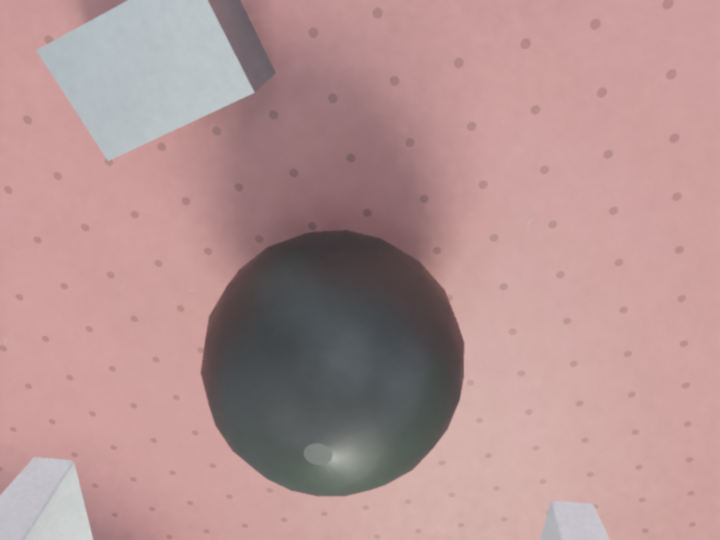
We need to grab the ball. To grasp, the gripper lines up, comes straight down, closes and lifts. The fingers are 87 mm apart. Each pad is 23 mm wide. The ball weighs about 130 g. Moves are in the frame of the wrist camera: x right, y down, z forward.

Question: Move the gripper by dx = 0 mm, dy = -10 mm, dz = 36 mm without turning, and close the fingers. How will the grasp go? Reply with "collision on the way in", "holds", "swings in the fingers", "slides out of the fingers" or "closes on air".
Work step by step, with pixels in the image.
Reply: Open fingertips: (149, 408) and (493, 436)
Their height above the table: 62 mm
Way in: clear.
The fingers overlap it by 12 mm from their tips.
They meet a corner or a slope.
That's too steep for friction to hold.
Answer: slides out of the fingers
